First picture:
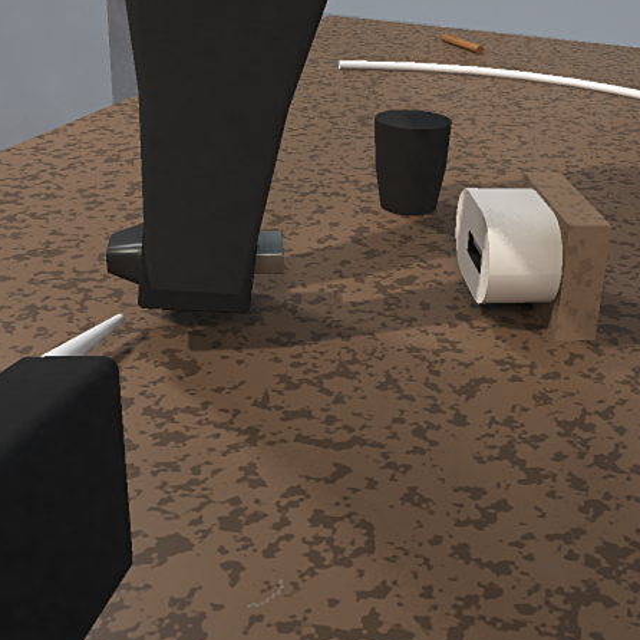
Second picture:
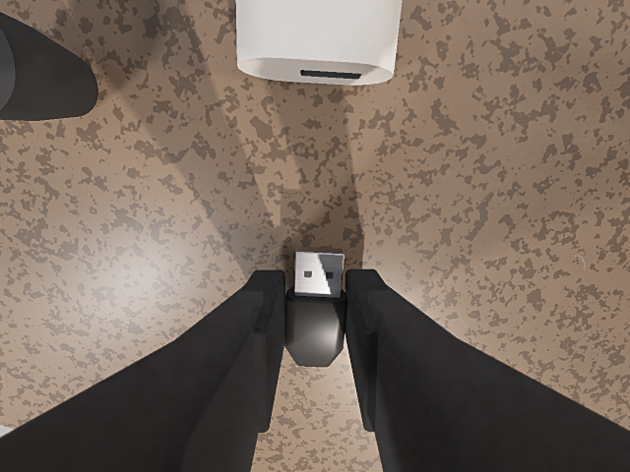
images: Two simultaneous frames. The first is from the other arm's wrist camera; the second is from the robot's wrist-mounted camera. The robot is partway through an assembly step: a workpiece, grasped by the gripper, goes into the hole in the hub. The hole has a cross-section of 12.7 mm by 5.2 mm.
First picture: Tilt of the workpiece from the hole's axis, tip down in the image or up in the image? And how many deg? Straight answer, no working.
0.0°

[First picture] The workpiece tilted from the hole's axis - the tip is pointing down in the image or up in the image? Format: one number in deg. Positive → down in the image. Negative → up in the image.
0.0

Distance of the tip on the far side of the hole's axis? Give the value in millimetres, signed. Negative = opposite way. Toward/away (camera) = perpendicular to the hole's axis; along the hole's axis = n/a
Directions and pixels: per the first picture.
0
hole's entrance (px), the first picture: (474, 251)
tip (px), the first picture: (283, 252)
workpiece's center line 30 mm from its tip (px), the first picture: (125, 253)
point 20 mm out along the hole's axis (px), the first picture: (379, 252)
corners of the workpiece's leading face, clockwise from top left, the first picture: (282, 230), (284, 253), (284, 274), (282, 251)
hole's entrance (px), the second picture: (330, 74)
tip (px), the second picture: (319, 250)
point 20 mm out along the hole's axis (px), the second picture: (324, 171)
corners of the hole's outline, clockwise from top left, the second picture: (299, 69), (362, 73), (358, 79), (301, 75)
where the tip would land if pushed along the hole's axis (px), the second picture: (330, 74)
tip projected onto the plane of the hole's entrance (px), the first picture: (474, 250)
